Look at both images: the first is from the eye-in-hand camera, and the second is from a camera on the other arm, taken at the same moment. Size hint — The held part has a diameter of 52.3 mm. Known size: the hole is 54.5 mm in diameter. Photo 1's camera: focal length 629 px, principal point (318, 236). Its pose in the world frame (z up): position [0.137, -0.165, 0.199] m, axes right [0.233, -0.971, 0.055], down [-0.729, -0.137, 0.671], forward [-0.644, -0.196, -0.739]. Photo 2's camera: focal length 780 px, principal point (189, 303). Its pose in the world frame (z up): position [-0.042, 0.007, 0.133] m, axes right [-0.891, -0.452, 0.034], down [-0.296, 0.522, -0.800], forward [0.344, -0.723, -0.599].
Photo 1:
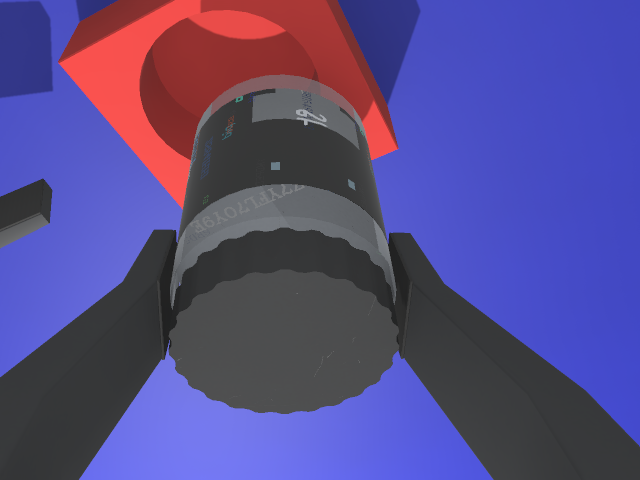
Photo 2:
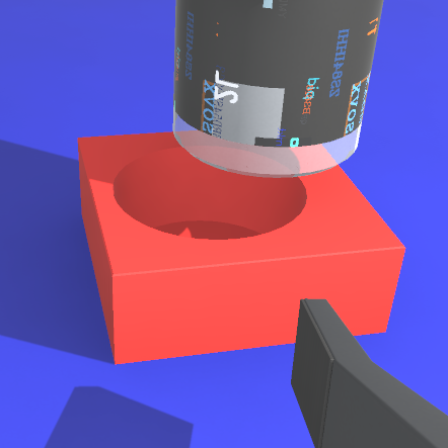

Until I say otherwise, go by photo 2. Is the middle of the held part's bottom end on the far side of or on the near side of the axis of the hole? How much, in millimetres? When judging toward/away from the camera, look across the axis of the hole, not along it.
Far side, 13 mm

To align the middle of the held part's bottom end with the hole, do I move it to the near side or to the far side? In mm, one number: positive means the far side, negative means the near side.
-13

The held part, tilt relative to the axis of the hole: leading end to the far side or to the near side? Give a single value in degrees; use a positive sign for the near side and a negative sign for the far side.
0
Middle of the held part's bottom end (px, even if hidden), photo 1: (281, 149)
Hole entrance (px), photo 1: (231, 98)
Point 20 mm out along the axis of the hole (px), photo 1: (227, 134)
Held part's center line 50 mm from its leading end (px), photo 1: (283, 264)
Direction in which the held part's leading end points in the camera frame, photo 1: [-0.05, -0.67, 0.74]
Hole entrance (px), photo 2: (209, 188)
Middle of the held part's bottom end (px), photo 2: (264, 138)
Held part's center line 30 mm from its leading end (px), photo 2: (275, 32)
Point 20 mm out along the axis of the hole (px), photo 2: (213, 121)
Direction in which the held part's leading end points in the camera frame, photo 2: [-0.03, 0.80, 0.60]
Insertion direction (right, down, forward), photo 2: [-0.03, 0.80, 0.60]
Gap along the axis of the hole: 10 mm
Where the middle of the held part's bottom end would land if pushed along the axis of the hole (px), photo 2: (261, 171)
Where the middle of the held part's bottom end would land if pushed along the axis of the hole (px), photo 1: (281, 130)

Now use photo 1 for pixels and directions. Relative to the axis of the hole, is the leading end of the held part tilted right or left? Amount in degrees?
0°
